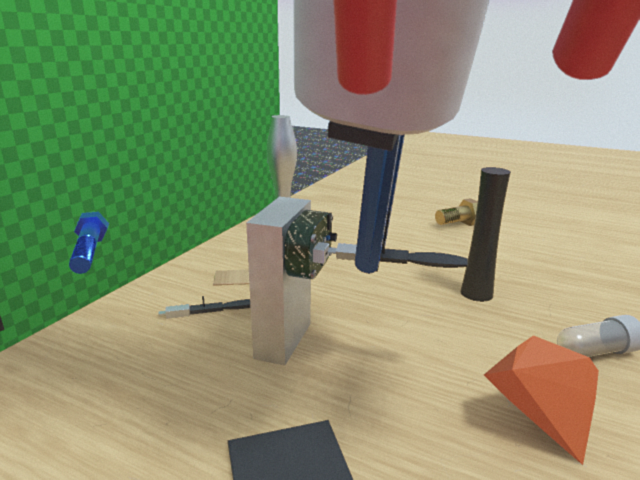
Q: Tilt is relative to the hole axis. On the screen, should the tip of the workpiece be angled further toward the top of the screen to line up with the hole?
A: Yes

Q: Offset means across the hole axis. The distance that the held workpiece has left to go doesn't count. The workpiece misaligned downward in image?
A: No

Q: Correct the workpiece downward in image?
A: Yes

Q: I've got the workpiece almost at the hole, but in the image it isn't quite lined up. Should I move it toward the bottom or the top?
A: bottom
